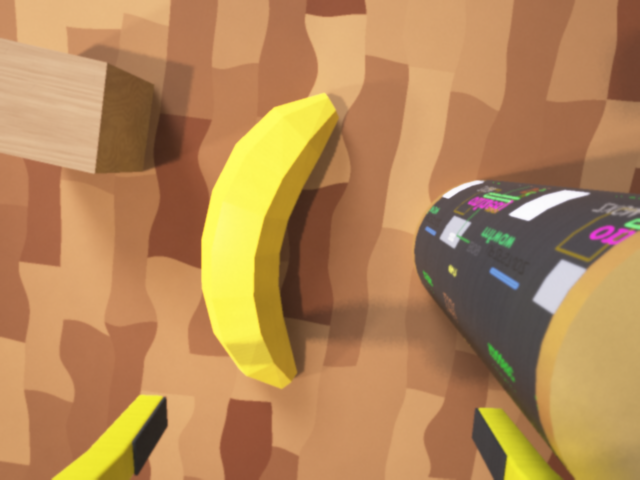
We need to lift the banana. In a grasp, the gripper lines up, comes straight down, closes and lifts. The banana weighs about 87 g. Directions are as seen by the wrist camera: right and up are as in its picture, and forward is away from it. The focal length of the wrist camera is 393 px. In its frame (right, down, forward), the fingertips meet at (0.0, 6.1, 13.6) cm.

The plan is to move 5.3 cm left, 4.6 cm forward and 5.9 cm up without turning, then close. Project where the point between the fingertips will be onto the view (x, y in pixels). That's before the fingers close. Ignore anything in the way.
(204, 244)

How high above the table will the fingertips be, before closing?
1.2 cm

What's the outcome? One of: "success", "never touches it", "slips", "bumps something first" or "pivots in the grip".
success

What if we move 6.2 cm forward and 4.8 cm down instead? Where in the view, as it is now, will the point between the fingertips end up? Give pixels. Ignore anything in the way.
(319, 457)

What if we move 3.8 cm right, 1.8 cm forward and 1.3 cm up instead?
(416, 363)
